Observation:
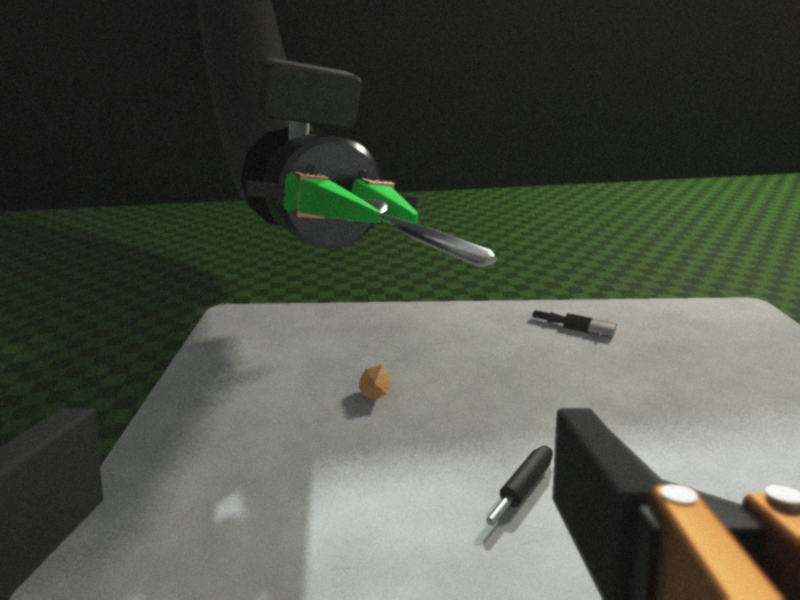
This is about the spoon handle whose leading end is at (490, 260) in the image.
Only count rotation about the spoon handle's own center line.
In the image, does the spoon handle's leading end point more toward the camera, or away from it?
toward
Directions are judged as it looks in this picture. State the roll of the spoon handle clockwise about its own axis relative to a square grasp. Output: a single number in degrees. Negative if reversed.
-23
